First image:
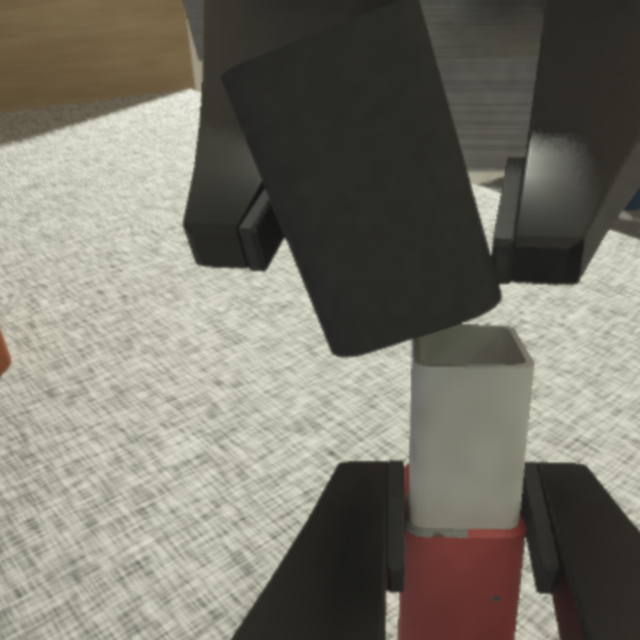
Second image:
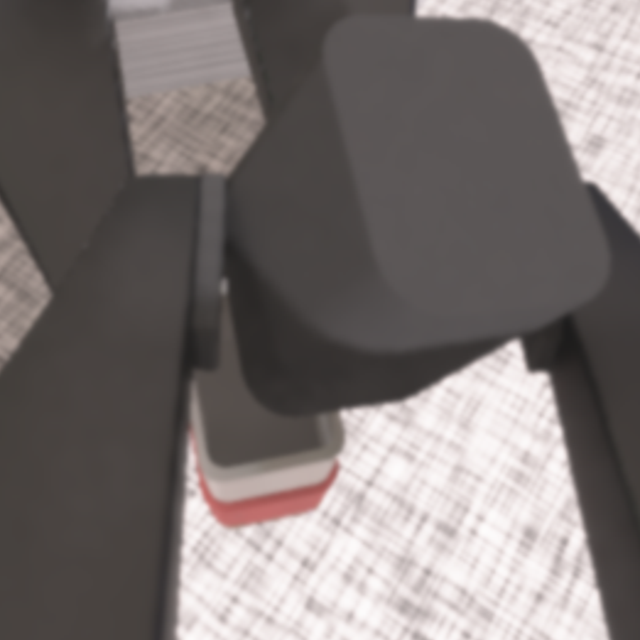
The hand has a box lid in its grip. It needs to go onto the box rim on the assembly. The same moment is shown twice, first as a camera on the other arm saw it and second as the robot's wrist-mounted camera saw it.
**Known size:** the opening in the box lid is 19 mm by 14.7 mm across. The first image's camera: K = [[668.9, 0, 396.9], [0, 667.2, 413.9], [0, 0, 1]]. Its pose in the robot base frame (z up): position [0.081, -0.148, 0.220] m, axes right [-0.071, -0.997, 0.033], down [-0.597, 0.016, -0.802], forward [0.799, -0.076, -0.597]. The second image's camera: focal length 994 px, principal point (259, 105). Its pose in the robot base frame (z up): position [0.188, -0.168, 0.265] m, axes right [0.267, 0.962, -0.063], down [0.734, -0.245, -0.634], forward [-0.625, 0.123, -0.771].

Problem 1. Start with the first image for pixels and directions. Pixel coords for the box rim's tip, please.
(468, 343)

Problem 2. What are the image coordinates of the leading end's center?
(414, 308)

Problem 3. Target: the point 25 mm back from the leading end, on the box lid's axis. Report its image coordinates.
(332, 63)

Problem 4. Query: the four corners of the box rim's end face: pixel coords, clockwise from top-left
(411, 323), (512, 325), (537, 368), (414, 366)

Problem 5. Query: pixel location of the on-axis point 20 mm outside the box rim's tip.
(478, 165)

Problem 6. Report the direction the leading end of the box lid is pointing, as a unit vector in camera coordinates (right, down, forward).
[0.32, 0.87, 0.38]

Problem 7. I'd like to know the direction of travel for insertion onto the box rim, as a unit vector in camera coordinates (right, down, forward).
[-0.01, 0.92, 0.39]

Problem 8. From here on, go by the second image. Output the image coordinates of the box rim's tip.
(257, 371)

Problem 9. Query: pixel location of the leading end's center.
(319, 285)

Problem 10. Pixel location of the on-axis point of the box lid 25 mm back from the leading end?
(455, 160)

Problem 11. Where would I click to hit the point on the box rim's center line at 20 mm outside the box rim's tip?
(257, 316)

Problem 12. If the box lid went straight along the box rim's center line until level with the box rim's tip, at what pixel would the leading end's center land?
(315, 301)

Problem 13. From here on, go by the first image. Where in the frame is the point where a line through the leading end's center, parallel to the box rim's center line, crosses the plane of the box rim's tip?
(413, 356)

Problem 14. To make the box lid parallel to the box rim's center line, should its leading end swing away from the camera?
No

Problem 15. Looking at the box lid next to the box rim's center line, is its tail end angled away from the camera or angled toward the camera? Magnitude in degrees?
Toward, 3°

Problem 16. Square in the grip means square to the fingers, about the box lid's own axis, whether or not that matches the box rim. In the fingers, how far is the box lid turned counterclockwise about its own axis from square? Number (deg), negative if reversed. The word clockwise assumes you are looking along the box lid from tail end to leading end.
+12

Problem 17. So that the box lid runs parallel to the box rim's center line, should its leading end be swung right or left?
Left

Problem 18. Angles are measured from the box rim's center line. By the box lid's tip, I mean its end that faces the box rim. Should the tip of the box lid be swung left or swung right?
It should be swung left.

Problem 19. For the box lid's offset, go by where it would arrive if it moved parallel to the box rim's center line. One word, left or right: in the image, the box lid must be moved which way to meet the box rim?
right

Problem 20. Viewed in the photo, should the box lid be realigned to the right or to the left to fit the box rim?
Right

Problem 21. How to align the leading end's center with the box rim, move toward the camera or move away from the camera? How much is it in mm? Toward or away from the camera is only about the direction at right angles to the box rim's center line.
Away, 5.7 mm

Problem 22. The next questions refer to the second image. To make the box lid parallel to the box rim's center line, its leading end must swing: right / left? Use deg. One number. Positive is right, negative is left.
+19

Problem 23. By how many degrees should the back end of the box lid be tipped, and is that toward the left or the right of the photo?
19°, toward the left.
